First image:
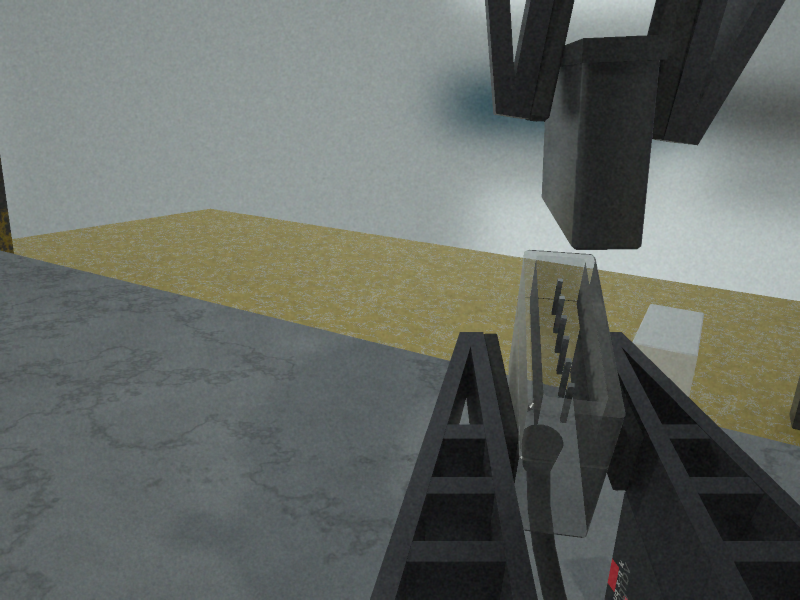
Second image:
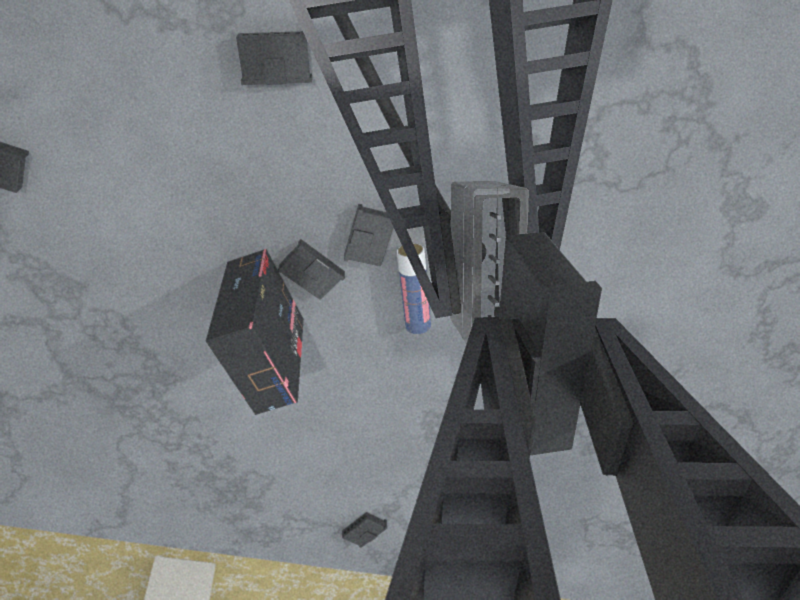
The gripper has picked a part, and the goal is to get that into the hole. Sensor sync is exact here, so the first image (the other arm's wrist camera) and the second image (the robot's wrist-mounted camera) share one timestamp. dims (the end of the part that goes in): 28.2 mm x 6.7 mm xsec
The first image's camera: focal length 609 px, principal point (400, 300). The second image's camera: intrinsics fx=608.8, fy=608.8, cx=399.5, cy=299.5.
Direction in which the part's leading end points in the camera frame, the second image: [-0.17, -0.52, 0.84]
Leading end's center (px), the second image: (517, 307)
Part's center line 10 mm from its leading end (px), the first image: (588, 133)
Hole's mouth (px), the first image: (567, 317)
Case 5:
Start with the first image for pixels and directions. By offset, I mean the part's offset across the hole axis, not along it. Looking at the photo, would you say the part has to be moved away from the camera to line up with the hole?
No
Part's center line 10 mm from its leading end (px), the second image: (539, 341)
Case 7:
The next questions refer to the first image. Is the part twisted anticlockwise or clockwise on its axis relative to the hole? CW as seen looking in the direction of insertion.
Anticlockwise
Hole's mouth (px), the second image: (499, 274)
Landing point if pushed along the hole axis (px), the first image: (565, 302)
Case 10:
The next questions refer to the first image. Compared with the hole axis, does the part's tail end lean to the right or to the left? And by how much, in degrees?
7.3° left
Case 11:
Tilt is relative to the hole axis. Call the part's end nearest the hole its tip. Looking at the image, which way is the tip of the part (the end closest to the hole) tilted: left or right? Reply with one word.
right
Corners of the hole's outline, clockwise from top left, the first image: (535, 254), (584, 258), (609, 402), (543, 396)
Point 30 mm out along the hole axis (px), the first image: (615, 79)
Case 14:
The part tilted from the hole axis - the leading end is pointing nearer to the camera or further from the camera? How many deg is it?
16.6° nearer
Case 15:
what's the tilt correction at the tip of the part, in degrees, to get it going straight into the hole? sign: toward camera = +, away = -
-16.6°
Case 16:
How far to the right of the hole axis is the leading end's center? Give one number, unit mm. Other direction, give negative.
-0.5
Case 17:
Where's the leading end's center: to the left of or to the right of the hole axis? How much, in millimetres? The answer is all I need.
0.5 mm left
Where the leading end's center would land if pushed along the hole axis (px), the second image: (499, 290)
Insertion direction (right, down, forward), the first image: [0.01, 0.79, 0.61]
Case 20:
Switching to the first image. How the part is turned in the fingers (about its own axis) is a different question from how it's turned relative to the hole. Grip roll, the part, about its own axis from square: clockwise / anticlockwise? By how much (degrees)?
1.1° anticlockwise
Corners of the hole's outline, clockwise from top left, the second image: (482, 198), (520, 197), (515, 345), (480, 346)
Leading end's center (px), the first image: (582, 219)
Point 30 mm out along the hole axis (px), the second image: (554, 317)
